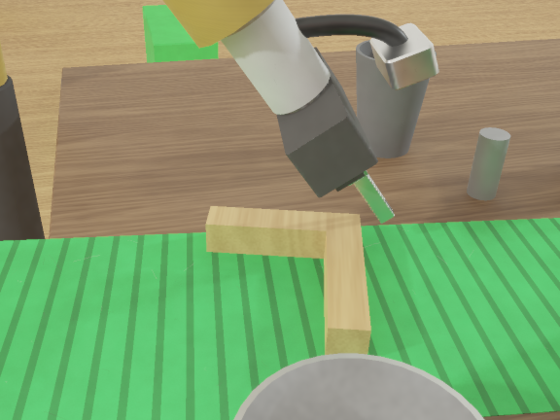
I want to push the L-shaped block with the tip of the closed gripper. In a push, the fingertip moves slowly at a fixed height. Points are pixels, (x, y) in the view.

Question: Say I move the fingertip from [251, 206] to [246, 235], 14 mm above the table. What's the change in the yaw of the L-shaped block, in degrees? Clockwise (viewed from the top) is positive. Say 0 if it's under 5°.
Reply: -15
